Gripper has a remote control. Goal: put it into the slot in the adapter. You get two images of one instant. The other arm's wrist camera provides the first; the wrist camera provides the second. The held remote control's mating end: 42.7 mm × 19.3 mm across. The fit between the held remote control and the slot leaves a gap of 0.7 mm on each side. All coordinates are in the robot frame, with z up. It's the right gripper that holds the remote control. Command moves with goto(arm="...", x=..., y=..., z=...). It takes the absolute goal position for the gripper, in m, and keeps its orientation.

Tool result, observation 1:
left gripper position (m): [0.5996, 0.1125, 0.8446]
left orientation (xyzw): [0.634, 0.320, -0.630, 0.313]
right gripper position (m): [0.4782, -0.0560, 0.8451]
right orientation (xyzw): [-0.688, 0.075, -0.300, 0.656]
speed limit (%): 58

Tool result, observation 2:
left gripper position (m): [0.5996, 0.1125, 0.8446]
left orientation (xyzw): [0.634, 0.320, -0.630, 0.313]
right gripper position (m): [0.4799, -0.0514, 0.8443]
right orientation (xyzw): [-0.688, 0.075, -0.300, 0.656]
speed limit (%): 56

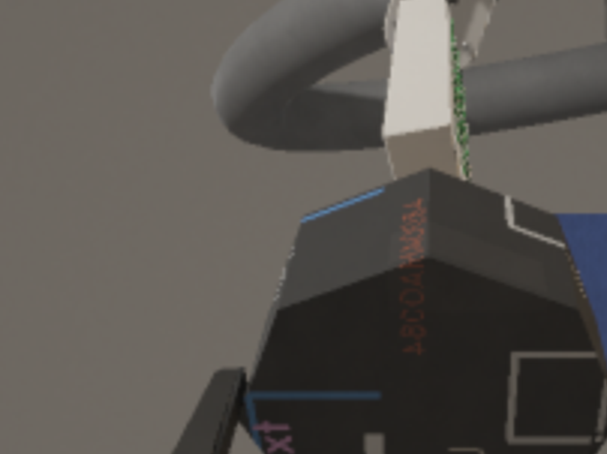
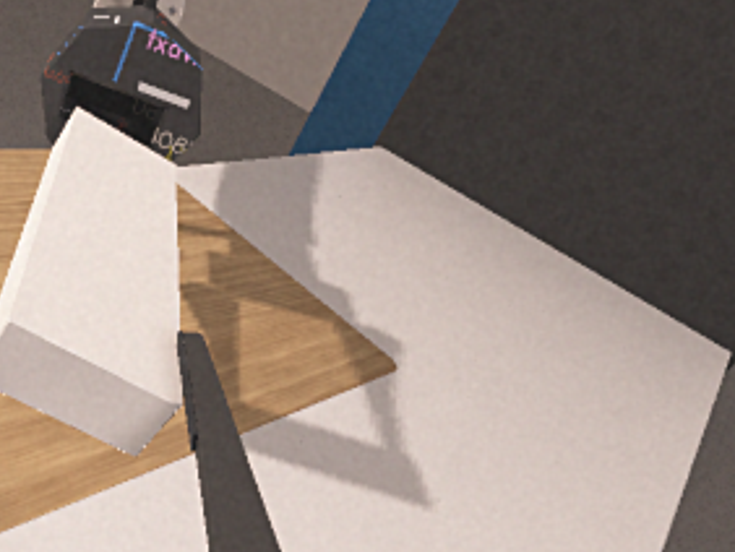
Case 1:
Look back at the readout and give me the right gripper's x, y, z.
[0.4799, -0.0514, 0.8443]

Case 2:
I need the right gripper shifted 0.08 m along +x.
goto(arm="right", x=0.5599, y=-0.0514, z=0.8443)
